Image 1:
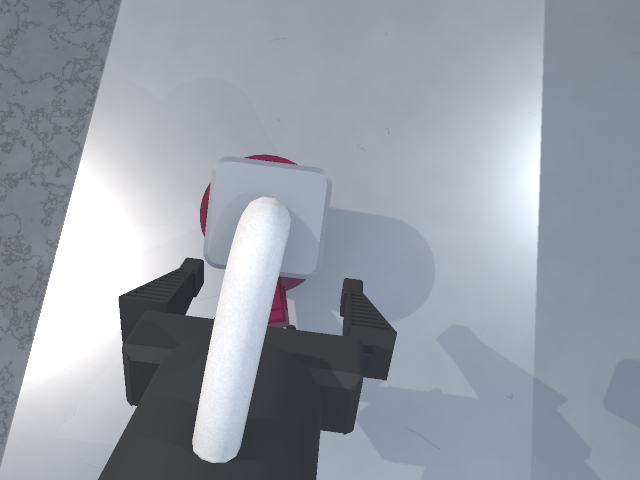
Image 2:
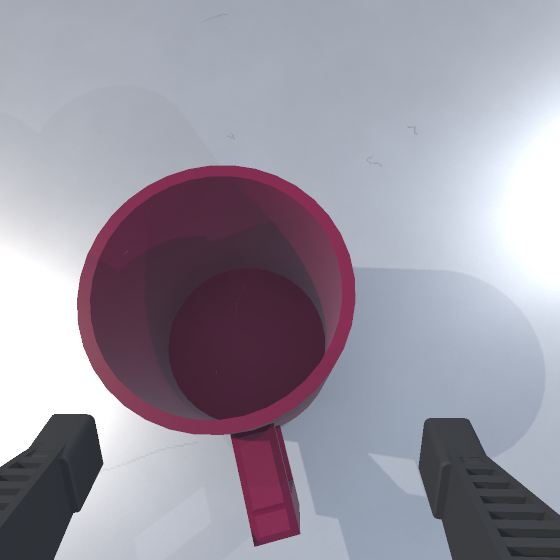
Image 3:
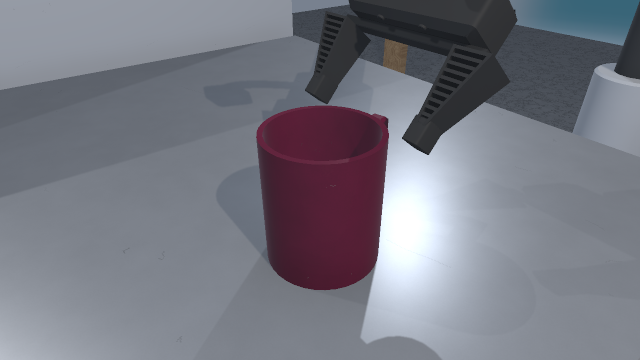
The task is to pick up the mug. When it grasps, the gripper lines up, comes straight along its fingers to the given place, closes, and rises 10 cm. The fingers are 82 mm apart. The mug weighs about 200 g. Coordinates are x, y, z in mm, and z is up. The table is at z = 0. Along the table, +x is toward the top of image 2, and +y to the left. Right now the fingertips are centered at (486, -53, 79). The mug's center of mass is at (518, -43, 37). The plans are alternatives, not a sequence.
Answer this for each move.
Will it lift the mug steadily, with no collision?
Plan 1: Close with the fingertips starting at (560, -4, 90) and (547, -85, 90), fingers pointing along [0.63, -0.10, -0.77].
No
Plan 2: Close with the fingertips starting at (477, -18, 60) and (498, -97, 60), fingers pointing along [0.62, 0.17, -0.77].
Yes
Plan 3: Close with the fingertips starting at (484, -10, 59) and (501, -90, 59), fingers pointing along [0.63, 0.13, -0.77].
Yes
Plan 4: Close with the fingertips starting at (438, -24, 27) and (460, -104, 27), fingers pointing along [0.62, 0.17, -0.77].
No
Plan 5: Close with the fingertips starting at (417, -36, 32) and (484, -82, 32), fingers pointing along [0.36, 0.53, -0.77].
No
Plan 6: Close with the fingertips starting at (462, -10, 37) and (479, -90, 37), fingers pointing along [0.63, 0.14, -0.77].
Yes
